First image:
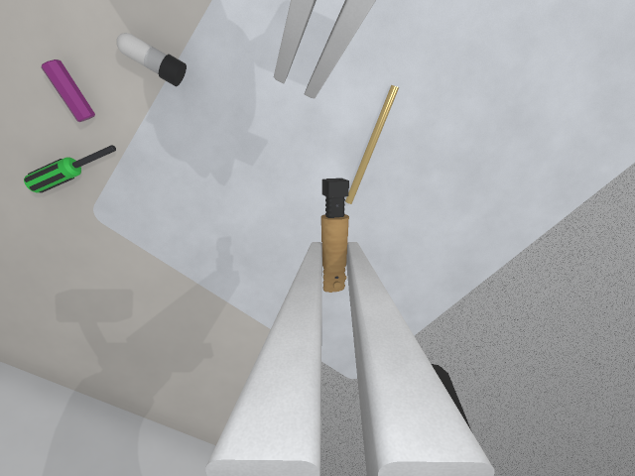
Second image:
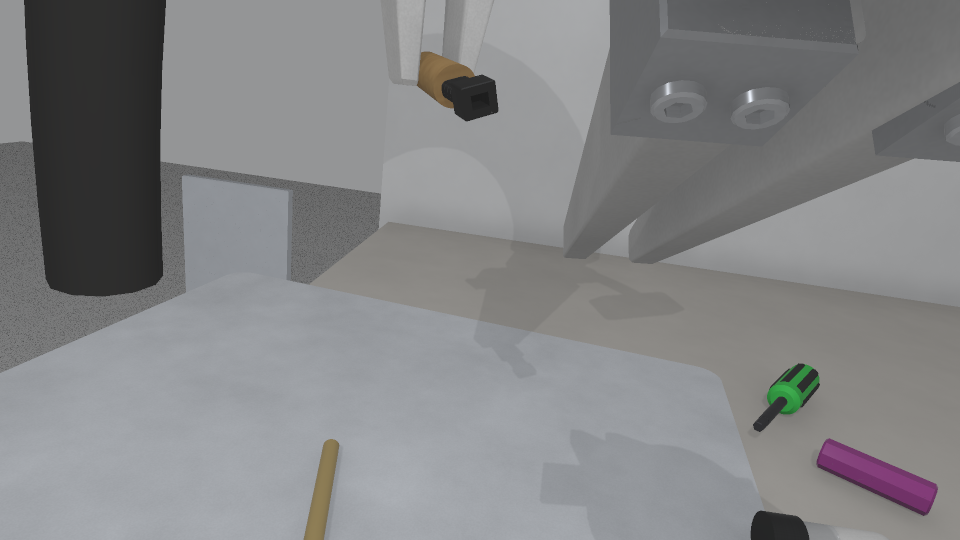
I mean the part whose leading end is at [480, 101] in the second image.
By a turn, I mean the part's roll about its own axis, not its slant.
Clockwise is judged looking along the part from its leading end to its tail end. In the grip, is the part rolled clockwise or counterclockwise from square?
Counterclockwise

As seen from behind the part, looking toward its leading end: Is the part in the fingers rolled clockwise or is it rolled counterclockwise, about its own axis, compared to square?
Clockwise

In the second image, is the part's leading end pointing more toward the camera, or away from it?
Toward
